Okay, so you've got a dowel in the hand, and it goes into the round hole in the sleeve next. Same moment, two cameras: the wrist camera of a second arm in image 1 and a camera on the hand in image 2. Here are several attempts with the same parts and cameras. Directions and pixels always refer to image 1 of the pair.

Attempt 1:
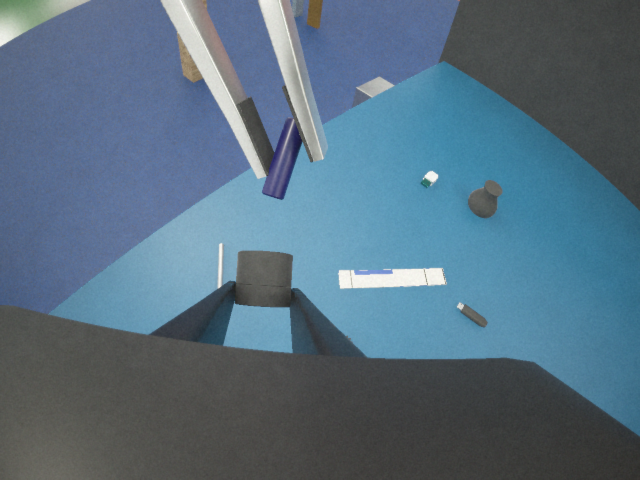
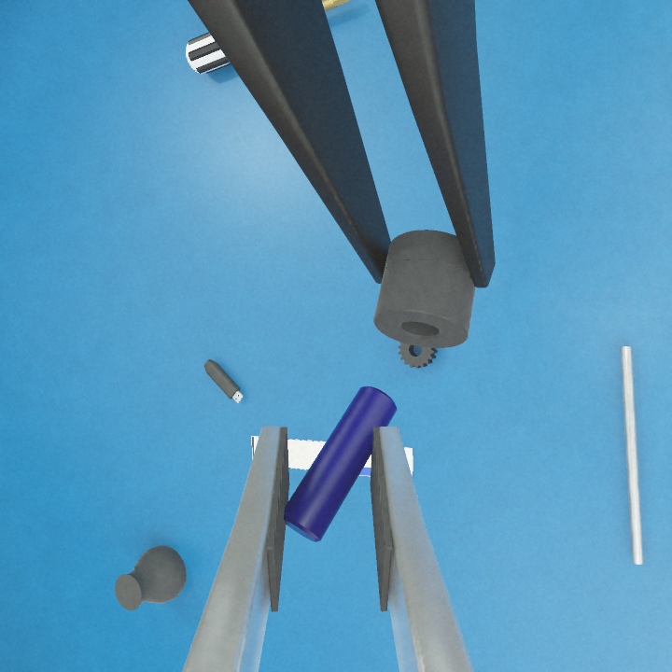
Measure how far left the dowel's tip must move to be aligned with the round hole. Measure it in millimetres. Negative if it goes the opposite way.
1.2

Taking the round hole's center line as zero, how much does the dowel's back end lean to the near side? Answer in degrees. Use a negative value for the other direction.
16
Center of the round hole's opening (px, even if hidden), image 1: (265, 253)
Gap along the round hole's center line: 23.5 mm

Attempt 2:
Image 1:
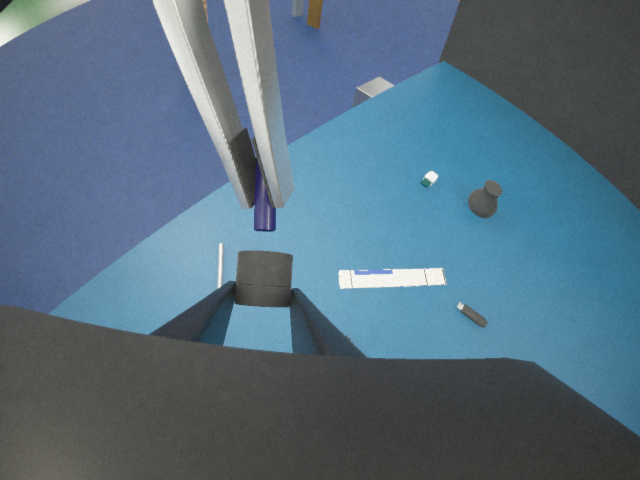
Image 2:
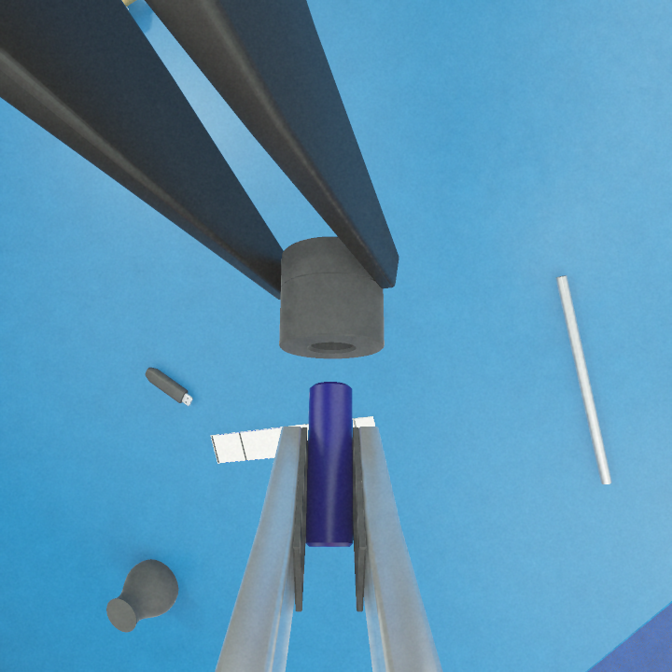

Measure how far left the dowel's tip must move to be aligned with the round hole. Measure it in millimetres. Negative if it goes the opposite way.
-1.0

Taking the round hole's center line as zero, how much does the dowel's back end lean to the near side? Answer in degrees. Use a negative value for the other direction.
6
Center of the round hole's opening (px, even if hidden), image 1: (265, 253)
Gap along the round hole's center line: 10.1 mm

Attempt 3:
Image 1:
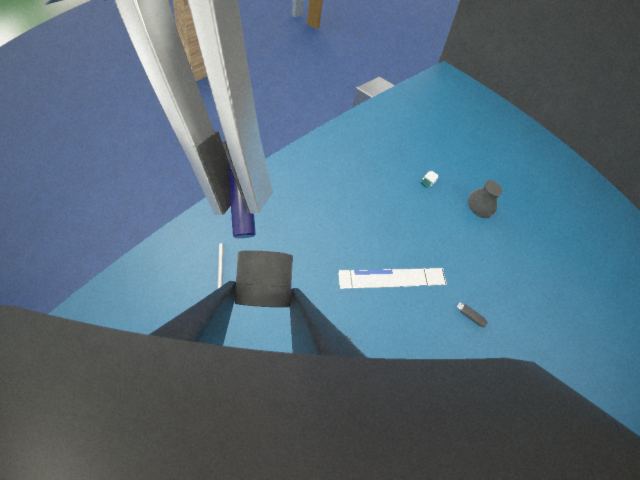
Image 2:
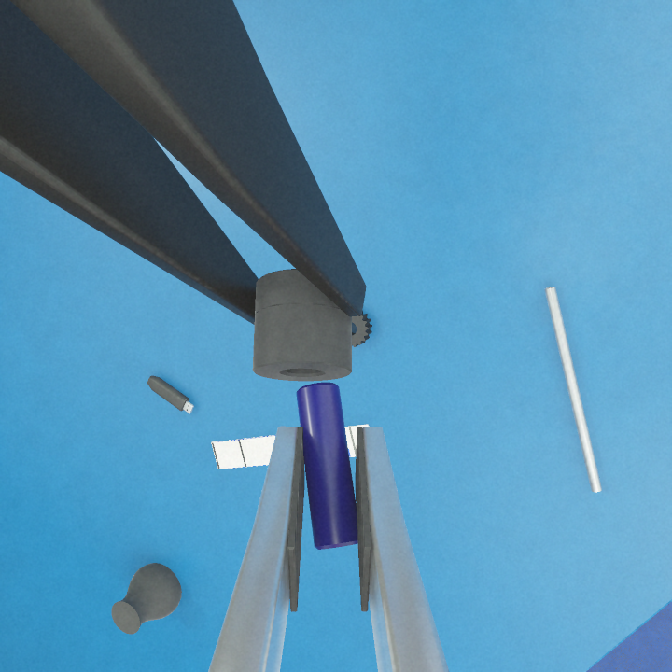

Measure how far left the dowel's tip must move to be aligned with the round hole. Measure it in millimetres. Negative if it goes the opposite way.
-10.0
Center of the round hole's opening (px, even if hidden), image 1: (265, 253)
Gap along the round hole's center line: 5.9 mm

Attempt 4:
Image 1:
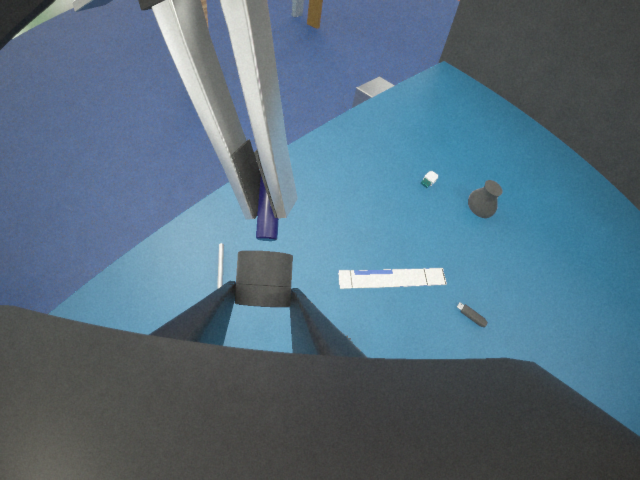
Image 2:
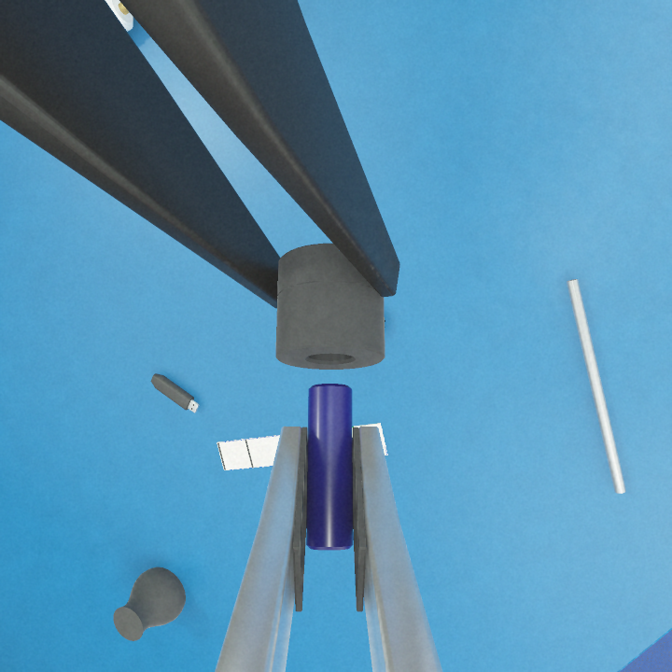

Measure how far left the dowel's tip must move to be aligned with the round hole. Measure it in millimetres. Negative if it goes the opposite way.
0.1

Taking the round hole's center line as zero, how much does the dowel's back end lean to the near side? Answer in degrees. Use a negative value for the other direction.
0
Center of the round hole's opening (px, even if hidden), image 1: (265, 253)
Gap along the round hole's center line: 6.5 mm

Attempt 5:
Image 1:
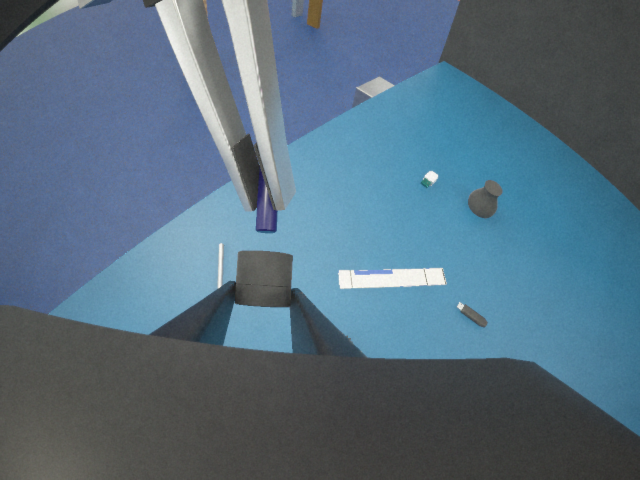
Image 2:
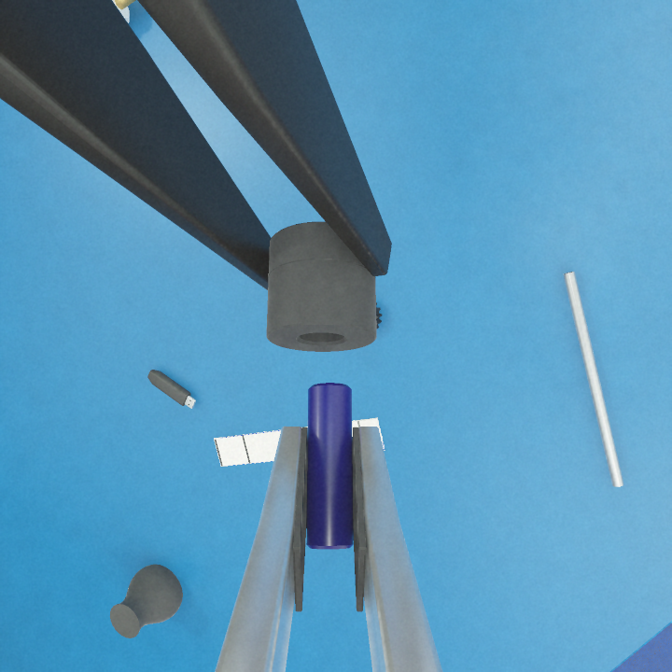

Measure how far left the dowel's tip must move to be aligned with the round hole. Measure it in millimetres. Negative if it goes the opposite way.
-0.4

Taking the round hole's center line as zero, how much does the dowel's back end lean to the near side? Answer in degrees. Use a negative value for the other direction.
2
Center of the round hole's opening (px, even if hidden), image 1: (265, 253)
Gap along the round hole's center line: 10.7 mm
